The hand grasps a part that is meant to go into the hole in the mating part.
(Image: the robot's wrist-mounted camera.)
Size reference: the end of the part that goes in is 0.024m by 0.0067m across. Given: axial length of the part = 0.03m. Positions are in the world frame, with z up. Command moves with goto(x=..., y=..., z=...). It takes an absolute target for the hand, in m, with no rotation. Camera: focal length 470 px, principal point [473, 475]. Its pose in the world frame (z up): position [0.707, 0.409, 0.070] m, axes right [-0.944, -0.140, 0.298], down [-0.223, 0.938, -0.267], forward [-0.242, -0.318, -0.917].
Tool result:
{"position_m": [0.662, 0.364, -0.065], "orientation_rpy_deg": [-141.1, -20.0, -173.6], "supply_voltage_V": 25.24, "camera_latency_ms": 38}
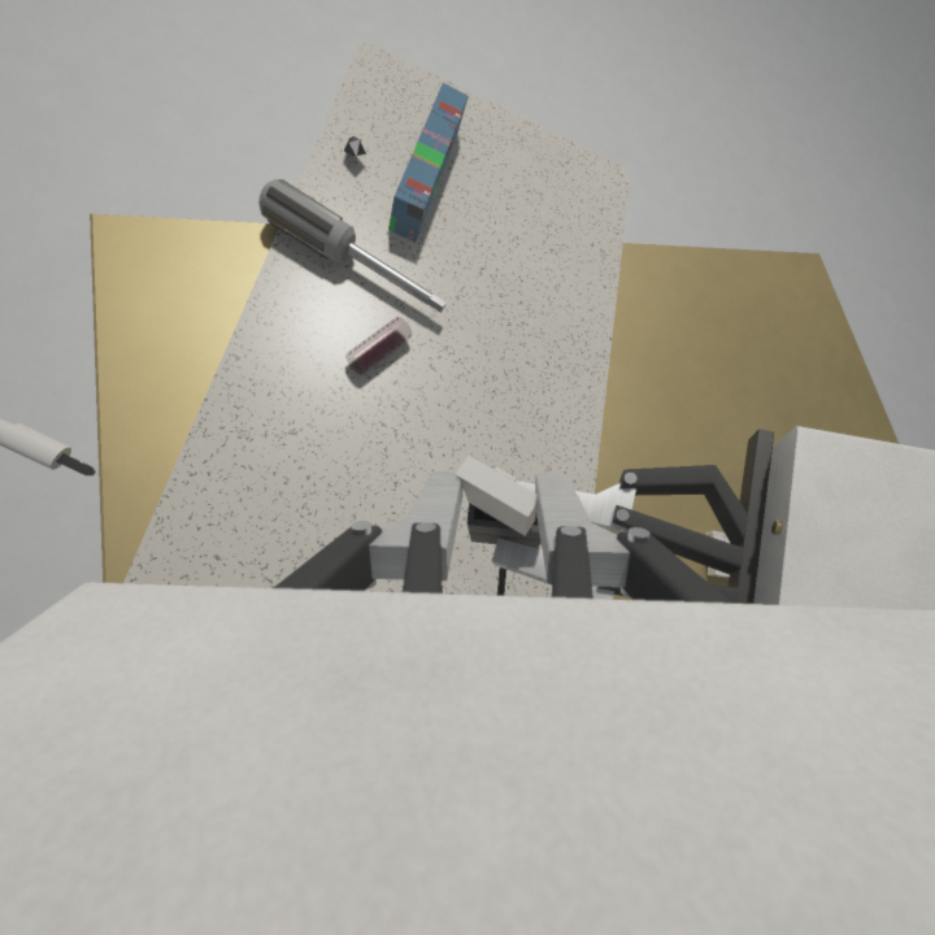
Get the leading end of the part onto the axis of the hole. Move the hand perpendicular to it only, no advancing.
goto(x=0.660, y=0.364, z=-0.064)
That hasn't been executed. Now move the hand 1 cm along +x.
goto(x=0.672, y=0.364, z=-0.065)
